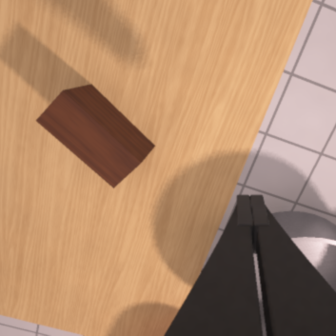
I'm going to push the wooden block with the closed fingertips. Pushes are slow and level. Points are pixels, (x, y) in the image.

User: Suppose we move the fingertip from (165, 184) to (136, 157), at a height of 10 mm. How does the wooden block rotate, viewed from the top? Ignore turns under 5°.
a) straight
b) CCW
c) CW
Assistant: a
